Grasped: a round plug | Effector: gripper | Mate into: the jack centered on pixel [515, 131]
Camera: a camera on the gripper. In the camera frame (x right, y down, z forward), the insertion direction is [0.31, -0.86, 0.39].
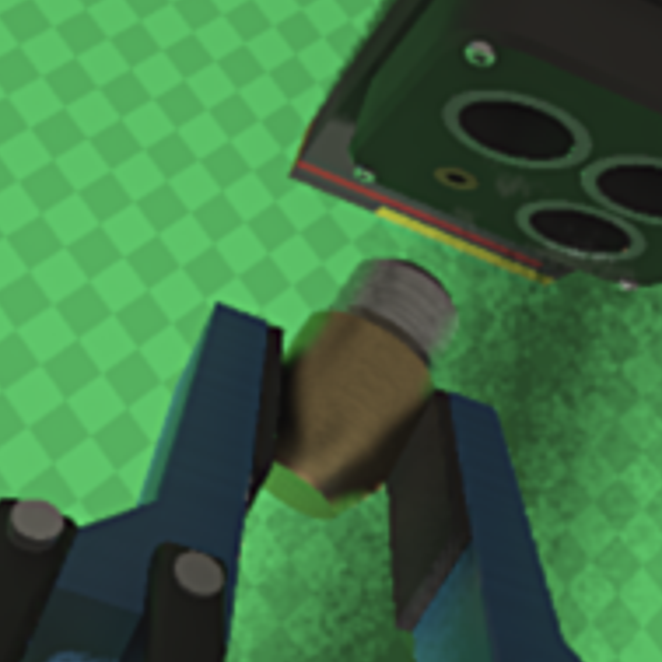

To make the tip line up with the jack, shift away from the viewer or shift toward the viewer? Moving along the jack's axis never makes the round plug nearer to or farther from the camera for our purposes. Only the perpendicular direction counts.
toward
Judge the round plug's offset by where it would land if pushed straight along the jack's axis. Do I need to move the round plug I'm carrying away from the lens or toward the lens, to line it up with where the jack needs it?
I need to move it toward the lens.
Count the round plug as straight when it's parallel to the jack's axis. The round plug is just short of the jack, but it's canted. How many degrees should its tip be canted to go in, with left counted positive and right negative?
+12°
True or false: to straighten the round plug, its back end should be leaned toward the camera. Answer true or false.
false
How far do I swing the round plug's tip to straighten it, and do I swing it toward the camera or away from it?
13°, toward the camera
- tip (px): (413, 285)
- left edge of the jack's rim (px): (457, 114)
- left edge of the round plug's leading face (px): (377, 266)
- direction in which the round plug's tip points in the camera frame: [0.50, -0.68, 0.54]
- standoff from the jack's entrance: 26.8 mm
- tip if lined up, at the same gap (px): (470, 290)
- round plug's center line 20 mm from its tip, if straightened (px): (373, 414)
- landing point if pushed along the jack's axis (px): (461, 132)
